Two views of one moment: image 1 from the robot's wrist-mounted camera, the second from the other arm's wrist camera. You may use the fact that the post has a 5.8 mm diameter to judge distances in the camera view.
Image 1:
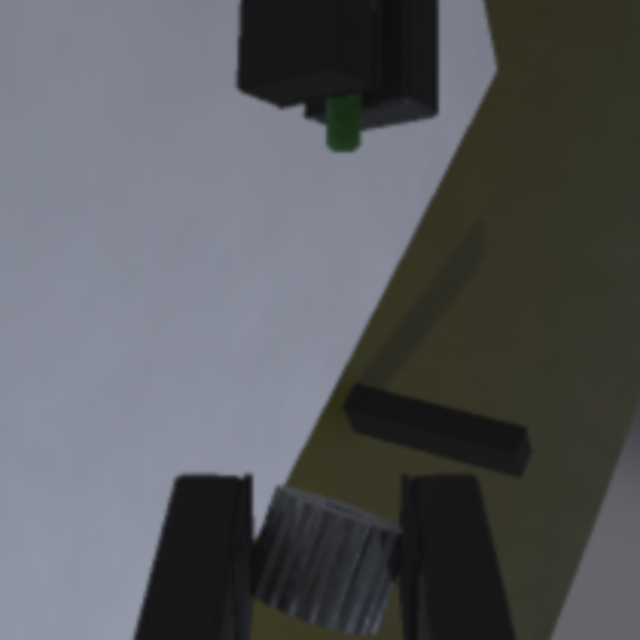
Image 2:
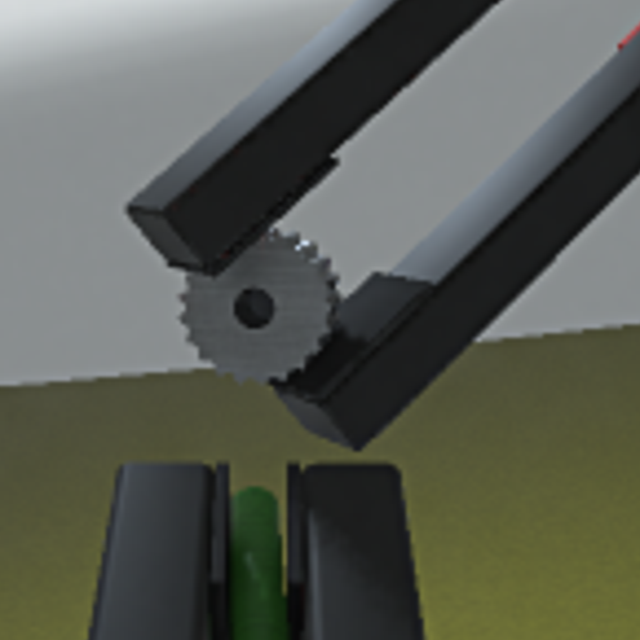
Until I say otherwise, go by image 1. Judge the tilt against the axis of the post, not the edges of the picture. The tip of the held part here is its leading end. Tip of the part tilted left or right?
Right

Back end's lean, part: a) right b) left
b

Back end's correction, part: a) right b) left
a

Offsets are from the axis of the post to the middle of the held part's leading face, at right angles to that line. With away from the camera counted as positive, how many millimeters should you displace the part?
1.8 mm

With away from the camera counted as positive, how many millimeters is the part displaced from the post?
-1.8 mm
